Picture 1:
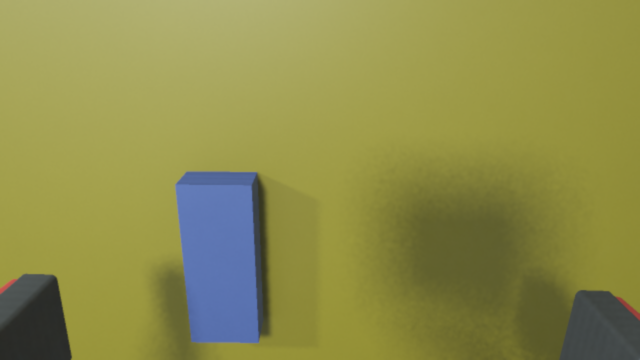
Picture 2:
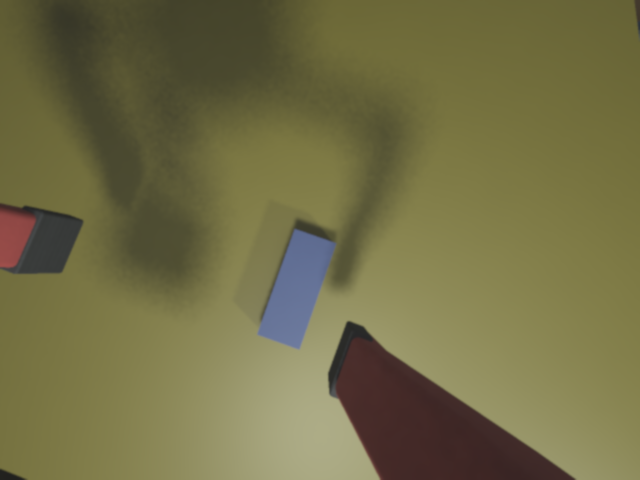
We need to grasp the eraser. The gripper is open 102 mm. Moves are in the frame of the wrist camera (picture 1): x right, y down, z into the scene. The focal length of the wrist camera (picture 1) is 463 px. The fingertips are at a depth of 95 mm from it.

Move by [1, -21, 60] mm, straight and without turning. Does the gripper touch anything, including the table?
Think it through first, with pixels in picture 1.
Path of the gripper's tip: [315, 325] to [318, 205]
Height above the table: 52 mm to -12 mm
After 52 mm, a finger hits the table at [509, 197].
Answer: Yes

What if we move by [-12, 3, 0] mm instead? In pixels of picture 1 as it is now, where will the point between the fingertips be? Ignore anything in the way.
[256, 337]
